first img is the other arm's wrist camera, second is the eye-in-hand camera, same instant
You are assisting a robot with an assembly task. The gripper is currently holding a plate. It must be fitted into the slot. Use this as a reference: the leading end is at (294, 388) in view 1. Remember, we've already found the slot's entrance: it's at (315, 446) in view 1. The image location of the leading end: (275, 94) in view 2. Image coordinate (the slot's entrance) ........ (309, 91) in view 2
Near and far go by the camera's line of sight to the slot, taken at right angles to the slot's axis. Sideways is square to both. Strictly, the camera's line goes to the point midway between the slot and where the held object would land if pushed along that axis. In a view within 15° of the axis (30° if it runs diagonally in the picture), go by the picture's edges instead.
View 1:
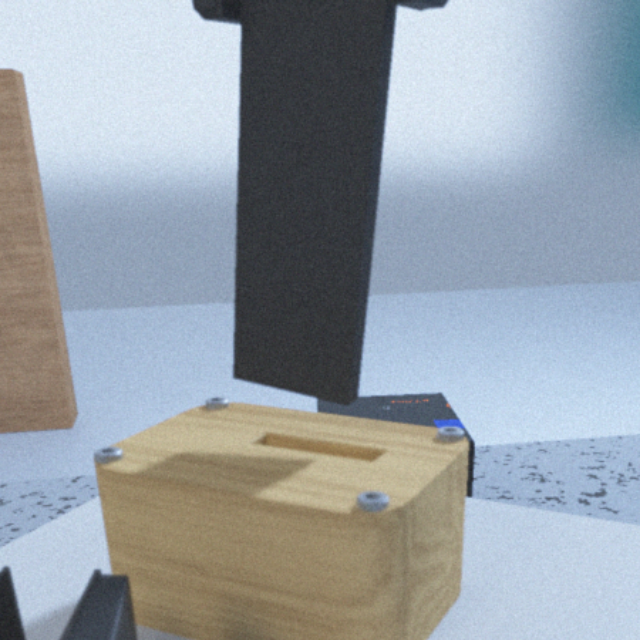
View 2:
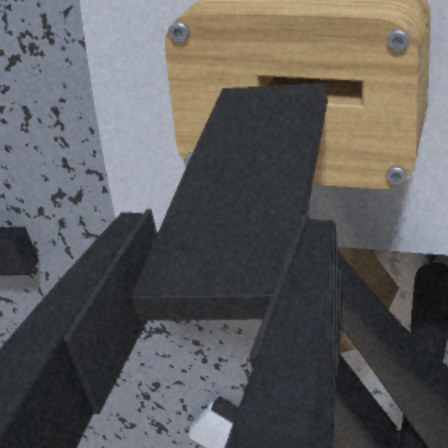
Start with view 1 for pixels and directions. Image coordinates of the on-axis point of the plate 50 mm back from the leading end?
(309, 143)

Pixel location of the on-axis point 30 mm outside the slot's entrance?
(311, 309)

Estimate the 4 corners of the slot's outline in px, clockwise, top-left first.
(248, 442), (265, 432), (385, 450), (371, 461)

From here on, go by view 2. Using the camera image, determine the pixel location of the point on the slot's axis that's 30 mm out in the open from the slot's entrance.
(282, 138)

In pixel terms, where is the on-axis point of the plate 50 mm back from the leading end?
(244, 190)

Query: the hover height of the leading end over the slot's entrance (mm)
11.4 mm

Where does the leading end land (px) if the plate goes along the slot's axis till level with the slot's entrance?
(285, 78)

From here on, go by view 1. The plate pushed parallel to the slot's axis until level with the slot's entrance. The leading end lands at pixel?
(296, 437)

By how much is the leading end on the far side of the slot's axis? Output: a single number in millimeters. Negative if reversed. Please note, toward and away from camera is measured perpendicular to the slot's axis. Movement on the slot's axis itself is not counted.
6.5

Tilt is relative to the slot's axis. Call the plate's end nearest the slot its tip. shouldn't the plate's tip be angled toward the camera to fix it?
yes

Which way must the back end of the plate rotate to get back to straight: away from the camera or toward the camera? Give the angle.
Away from the camera, 4°

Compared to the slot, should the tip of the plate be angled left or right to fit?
Right.

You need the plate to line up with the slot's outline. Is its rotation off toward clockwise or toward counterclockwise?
It's off toward counterclockwise.

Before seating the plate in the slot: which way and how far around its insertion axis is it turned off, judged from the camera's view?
counterclockwise 3°

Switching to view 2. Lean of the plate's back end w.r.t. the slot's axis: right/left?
Right

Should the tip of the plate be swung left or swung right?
It should be swung right.
